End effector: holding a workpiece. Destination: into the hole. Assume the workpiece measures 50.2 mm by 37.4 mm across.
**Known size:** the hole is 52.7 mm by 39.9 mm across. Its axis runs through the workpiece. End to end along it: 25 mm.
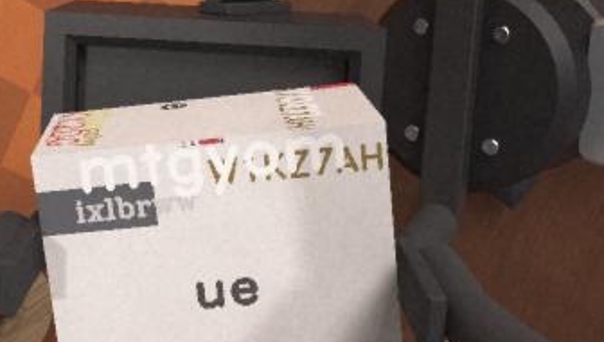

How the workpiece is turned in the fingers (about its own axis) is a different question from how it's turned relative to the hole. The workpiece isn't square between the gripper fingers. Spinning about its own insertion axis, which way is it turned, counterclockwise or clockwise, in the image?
counterclockwise
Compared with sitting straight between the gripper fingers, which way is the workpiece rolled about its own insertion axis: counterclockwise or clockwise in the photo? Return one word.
counterclockwise
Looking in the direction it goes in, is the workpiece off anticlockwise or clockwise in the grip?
anticlockwise
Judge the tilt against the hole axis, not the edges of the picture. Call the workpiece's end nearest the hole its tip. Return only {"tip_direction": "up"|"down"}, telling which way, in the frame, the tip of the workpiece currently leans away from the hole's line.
{"tip_direction": "up"}
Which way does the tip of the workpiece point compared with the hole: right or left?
Left
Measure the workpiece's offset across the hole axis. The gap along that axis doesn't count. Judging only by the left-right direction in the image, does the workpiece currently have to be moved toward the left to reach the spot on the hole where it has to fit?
Yes
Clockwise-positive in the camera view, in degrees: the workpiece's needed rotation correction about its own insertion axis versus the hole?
9°
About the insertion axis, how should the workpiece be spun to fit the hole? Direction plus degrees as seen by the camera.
CW 9°
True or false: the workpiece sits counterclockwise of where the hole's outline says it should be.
True.
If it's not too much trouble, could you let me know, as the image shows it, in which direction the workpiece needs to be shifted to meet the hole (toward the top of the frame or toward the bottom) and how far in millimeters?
Toward the top of the frame, 3 mm
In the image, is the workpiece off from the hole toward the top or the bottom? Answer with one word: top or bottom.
bottom
